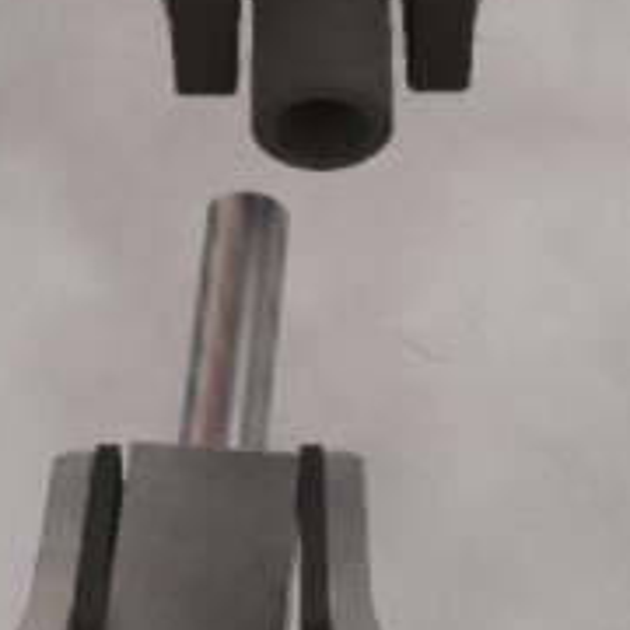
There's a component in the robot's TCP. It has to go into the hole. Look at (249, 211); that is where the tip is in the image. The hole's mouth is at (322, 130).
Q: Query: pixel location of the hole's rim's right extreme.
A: (372, 130)
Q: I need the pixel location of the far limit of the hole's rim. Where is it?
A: (321, 160)
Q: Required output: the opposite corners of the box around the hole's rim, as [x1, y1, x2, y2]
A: [273, 98, 371, 160]
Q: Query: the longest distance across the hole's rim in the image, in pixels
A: 99 px
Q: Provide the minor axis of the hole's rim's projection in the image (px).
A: 62 px
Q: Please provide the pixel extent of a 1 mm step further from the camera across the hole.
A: 8.0
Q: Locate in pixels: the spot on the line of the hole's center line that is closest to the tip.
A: (322, 148)
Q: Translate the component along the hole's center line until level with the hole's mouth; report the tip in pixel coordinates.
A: (249, 193)
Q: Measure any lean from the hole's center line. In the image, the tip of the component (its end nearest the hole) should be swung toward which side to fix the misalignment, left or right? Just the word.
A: left
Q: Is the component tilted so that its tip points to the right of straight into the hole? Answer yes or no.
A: yes
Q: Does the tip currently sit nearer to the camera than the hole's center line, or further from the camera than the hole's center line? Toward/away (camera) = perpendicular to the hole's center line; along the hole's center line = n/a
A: Further
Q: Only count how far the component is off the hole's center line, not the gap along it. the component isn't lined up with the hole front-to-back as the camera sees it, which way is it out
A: back, away from the camera
